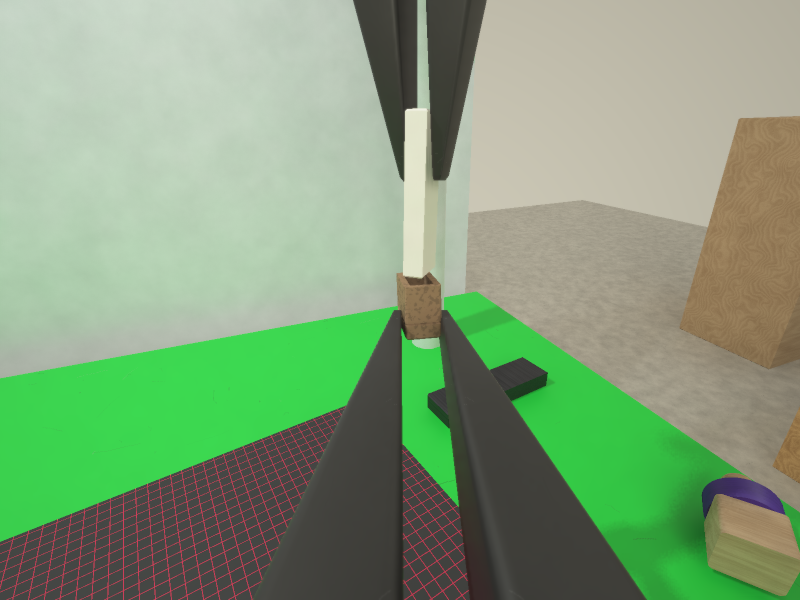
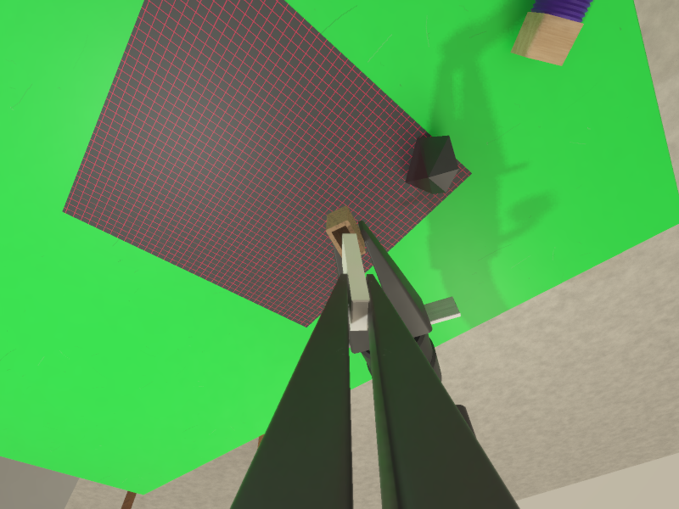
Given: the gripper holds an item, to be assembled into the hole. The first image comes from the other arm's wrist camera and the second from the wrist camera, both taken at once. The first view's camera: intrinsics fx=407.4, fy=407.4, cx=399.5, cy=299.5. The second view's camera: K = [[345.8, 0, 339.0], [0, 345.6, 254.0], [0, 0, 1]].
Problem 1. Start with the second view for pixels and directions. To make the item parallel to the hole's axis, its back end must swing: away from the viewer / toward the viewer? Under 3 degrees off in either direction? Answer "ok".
ok
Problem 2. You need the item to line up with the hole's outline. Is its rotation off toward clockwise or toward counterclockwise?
It's off toward clockwise.
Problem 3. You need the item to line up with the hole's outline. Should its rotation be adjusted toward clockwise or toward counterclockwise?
It should be adjusted toward counterclockwise.
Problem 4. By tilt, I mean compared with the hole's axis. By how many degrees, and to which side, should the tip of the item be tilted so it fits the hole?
3° to the right
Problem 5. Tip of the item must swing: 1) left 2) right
2
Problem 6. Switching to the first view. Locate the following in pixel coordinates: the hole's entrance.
(417, 278)
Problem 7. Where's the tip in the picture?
(419, 272)
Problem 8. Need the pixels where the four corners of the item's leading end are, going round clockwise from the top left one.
(405, 276), (418, 266), (433, 268), (421, 278)
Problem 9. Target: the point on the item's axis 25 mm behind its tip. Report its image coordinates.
(421, 214)
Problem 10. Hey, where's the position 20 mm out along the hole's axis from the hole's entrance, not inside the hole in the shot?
(416, 233)
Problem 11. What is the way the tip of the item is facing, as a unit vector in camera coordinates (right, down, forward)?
[-0.01, 0.94, 0.33]
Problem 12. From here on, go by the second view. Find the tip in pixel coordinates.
(348, 246)
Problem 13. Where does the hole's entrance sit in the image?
(346, 241)
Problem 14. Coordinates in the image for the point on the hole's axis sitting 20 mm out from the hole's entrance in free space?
(346, 258)
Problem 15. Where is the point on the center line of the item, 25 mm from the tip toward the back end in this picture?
(352, 269)
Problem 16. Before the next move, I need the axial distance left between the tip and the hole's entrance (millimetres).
3.4
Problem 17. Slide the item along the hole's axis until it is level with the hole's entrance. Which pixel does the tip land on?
(348, 244)
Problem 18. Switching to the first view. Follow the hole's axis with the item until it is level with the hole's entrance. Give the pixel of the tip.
(419, 279)
